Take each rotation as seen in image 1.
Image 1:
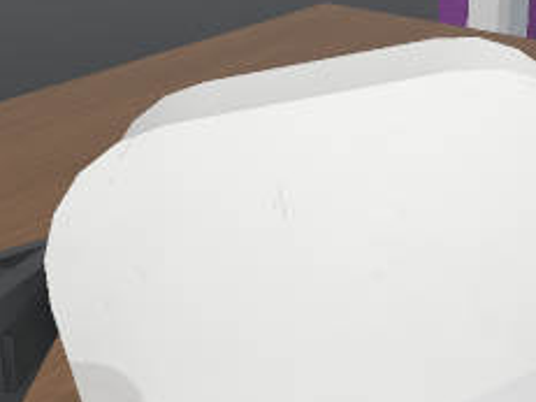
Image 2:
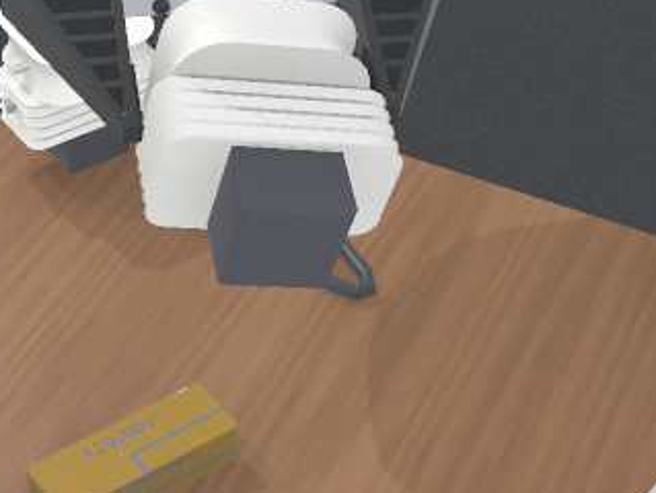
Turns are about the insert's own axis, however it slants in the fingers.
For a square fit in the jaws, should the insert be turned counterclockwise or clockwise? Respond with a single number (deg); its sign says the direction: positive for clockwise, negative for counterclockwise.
11
